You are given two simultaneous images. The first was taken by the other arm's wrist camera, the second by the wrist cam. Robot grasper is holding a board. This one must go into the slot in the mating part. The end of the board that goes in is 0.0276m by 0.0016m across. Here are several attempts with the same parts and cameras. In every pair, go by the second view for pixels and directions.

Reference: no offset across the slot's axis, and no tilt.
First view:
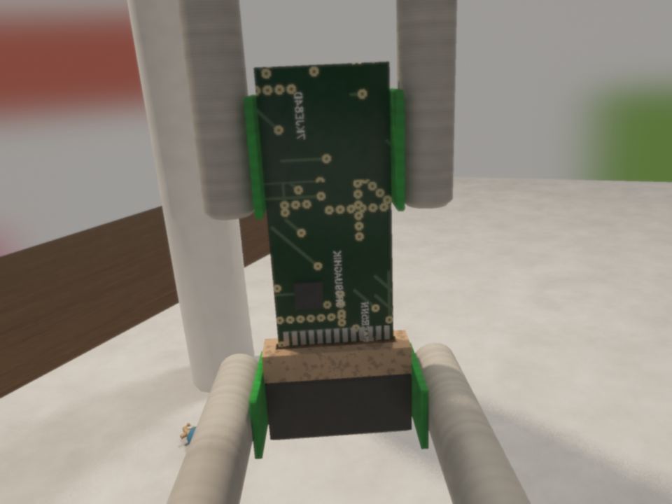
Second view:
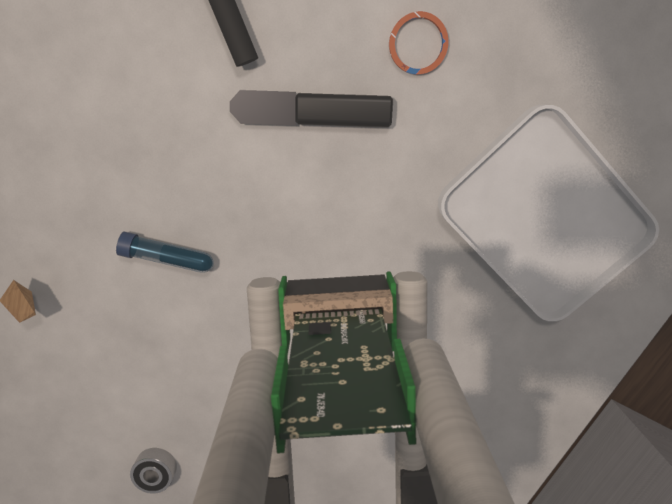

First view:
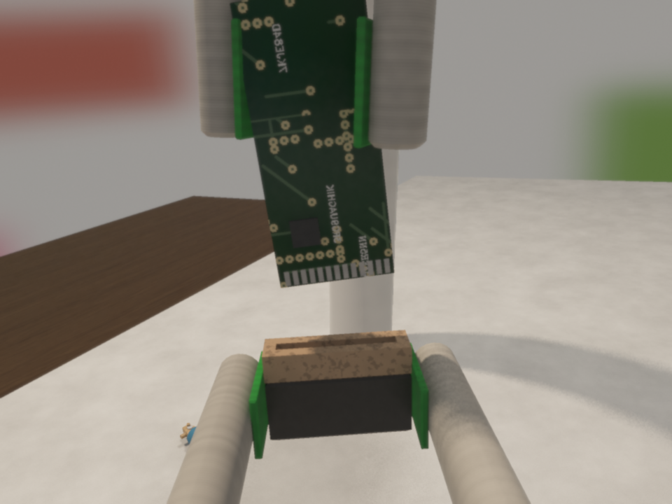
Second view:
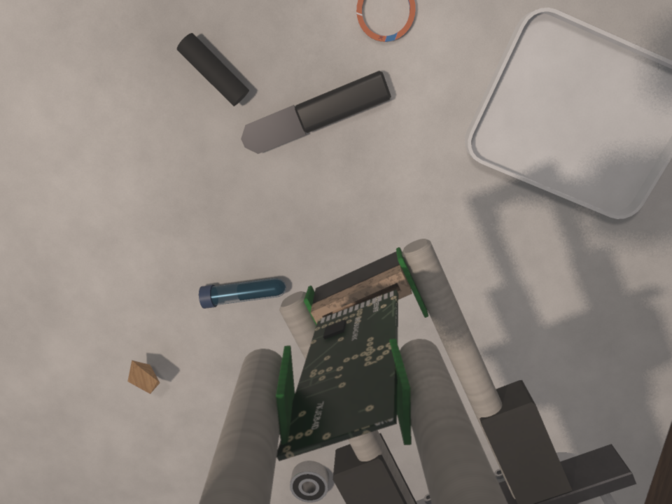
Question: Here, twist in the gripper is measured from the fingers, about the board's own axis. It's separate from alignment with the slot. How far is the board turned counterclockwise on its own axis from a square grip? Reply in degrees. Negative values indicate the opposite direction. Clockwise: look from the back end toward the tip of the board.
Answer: 22
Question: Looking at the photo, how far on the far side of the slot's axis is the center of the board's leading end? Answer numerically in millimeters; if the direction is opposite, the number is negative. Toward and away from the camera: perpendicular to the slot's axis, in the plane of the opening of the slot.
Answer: -5.1
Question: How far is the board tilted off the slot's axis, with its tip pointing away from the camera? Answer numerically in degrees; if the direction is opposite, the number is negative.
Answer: -2
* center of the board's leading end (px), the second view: [357, 306]
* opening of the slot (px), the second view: [360, 303]
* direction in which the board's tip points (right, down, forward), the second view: [0.11, -0.34, 0.93]
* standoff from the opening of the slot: 14.3 mm
